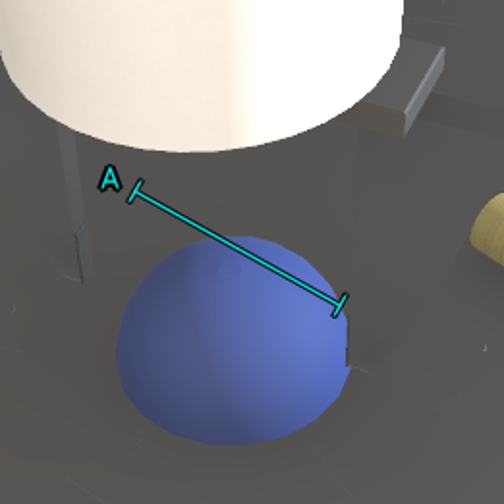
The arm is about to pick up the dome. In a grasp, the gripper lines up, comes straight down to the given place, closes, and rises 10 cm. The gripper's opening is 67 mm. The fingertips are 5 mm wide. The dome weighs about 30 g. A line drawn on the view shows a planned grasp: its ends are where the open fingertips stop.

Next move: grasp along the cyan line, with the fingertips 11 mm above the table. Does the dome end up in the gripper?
No
